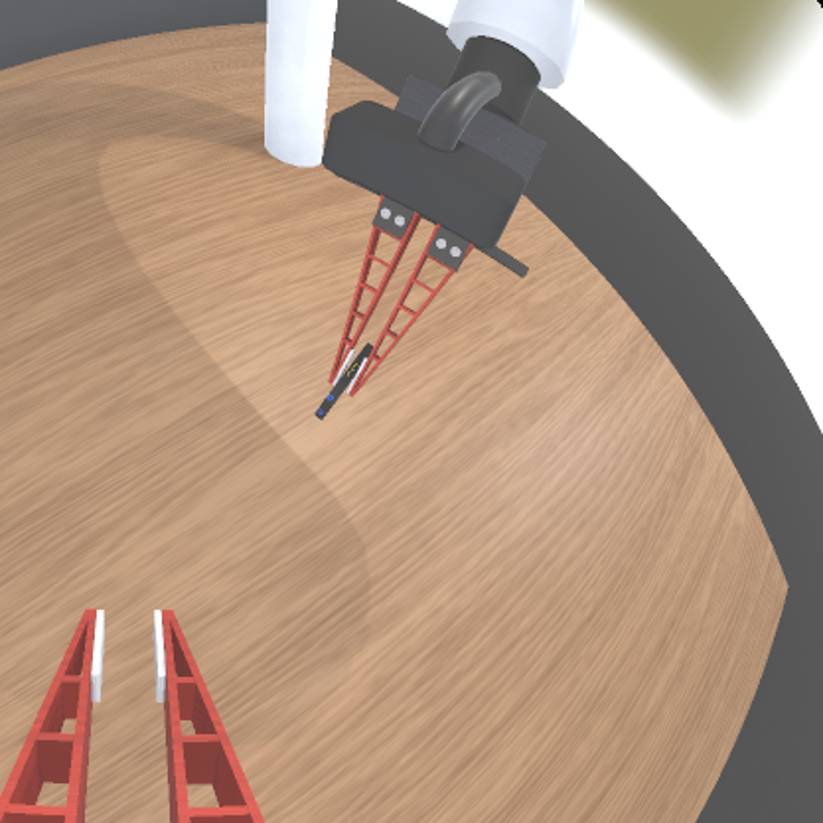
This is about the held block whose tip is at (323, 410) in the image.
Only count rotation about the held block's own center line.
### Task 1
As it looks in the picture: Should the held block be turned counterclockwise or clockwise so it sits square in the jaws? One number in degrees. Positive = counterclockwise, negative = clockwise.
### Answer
8
